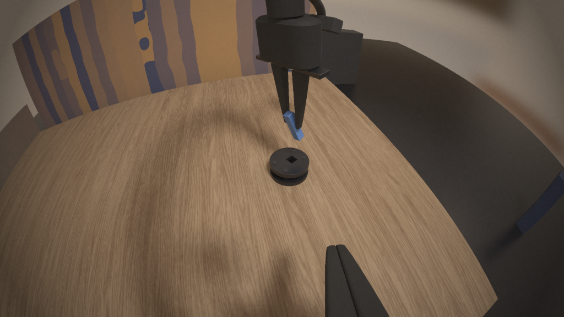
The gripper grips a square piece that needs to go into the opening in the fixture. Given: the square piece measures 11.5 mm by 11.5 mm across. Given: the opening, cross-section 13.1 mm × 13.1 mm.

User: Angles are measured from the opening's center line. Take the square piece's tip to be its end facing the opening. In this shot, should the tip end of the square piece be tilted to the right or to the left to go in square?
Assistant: It should be tilted to the left.
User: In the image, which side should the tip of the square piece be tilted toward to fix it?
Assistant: Left
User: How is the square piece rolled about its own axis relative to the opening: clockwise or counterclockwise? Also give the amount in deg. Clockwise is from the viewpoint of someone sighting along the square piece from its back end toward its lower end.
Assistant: Unclear from this view: probably between 19° clockwise and 27° counterclockwise. A closer look or another angle would help.
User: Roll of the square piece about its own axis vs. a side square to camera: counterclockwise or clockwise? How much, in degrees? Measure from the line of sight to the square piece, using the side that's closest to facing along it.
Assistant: Can't tell exactly from this view: probably between 16° counterclockwise and 63° counterclockwise. A closer look or another angle would help.
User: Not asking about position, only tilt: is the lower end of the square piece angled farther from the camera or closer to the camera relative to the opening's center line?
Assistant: farther
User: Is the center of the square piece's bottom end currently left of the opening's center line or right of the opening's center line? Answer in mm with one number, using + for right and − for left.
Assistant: 9.6
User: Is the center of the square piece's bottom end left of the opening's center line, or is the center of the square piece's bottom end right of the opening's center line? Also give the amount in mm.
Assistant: 9.6 mm right
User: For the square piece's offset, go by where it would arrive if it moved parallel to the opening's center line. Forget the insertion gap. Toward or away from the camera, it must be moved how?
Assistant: Toward the camera
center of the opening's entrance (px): (291, 159)
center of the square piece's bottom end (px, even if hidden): (299, 137)
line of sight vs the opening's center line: 47°
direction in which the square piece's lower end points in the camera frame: [0.37, 0.63, 0.68]
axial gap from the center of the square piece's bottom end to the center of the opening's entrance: 33.8 mm
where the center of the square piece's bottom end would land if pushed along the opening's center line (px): (298, 154)
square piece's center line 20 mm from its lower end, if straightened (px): (299, 126)
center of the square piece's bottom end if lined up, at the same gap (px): (292, 142)
